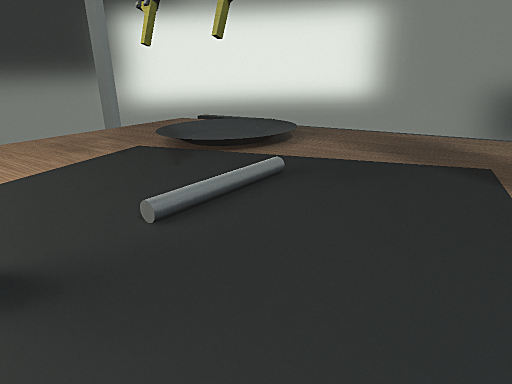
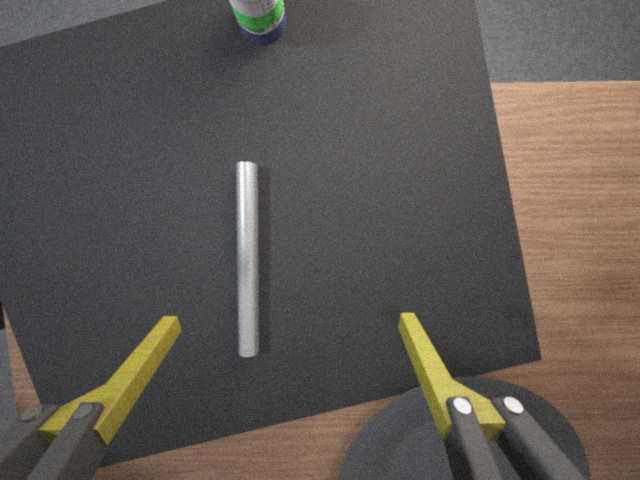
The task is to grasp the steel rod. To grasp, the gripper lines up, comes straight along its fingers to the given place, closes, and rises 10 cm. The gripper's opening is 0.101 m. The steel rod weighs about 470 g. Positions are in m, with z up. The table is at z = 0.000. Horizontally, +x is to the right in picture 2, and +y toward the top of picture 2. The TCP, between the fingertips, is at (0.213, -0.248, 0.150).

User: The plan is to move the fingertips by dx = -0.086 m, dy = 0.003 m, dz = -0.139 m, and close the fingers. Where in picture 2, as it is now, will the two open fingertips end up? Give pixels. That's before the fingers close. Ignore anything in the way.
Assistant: (167, 262) and (269, 261)

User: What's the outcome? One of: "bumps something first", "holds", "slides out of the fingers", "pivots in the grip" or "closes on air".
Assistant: holds
